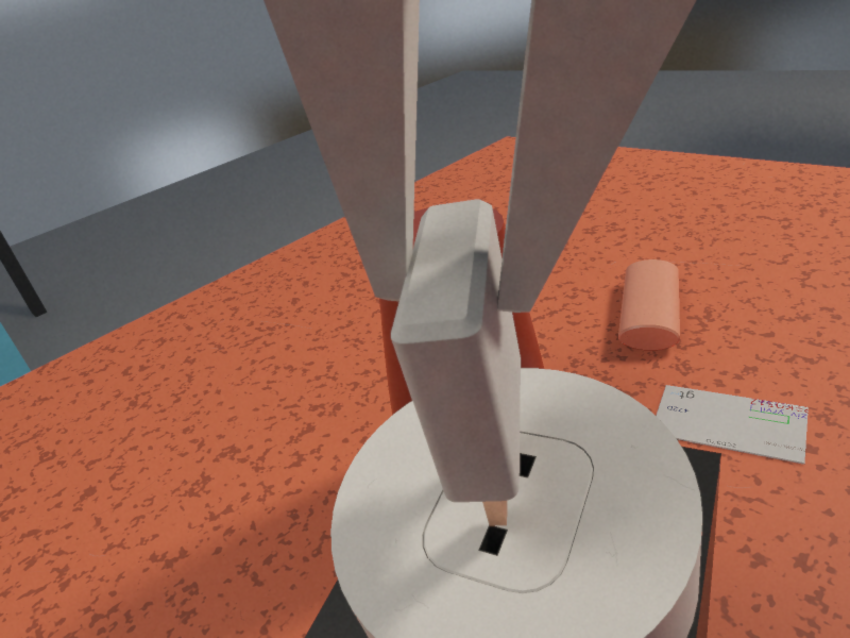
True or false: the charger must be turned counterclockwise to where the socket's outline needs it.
False

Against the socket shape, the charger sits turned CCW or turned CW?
CCW

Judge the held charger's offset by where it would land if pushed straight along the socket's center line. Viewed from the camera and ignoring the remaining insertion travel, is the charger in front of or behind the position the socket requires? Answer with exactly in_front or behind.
behind

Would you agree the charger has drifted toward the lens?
No

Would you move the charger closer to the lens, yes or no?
Yes

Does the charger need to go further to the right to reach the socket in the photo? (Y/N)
Y
